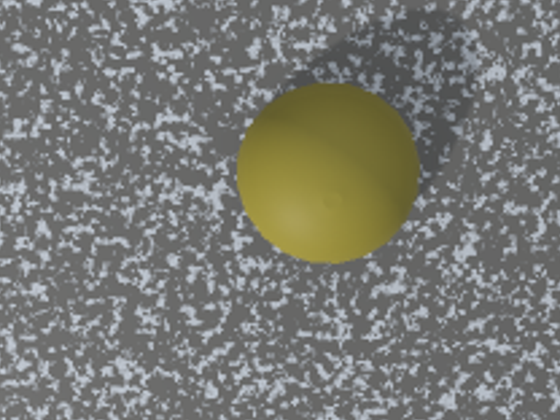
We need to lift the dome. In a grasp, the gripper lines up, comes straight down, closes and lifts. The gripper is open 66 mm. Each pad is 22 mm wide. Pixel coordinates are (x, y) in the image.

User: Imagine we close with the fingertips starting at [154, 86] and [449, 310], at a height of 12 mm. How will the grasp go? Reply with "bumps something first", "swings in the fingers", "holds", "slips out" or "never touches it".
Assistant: slips out
